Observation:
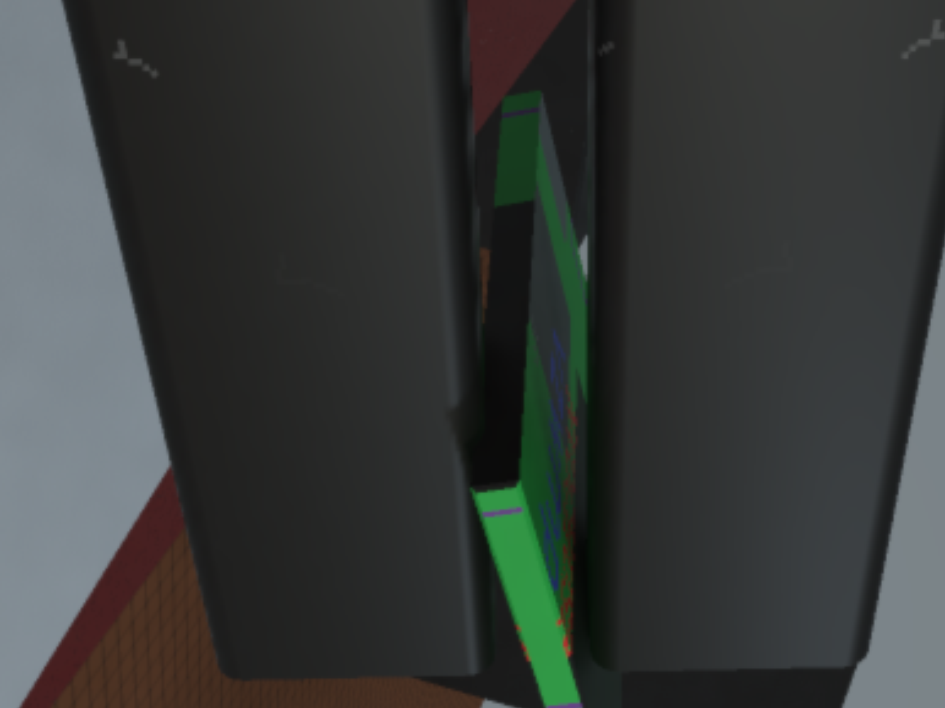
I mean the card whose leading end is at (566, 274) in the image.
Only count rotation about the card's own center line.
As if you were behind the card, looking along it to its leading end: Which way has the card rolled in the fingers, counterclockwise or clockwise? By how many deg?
11° counterclockwise
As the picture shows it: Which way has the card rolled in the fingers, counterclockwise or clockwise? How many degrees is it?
11° counterclockwise
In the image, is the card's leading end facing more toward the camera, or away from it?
away
